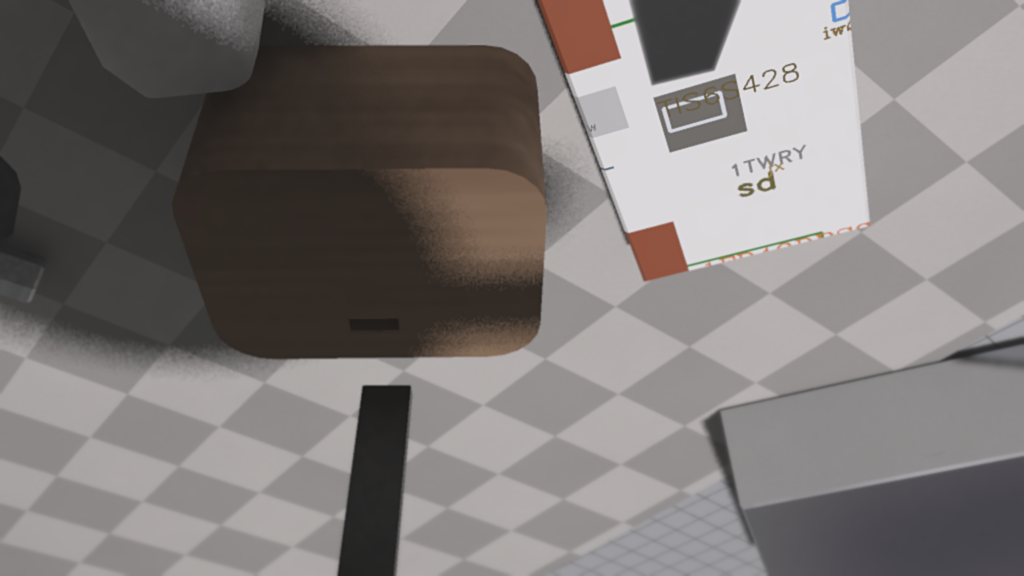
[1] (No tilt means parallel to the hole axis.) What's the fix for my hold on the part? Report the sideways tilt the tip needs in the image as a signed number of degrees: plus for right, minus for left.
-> -2°
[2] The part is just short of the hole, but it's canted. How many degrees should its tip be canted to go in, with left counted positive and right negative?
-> +2°
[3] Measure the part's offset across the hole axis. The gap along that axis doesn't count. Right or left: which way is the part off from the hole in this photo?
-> It's off to the right.
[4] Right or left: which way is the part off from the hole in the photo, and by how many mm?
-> Right, 2.8 mm
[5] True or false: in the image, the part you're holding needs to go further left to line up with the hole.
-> True
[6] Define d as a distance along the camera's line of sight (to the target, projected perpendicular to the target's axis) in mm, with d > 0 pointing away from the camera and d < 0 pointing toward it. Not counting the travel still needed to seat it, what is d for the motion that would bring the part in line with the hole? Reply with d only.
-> -1.1
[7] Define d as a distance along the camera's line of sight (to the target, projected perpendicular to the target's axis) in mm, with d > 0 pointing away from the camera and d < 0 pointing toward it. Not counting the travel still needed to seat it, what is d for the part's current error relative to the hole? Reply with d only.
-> 1.1
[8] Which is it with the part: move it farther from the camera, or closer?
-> Move it closer to the camera, 1.1 mm.
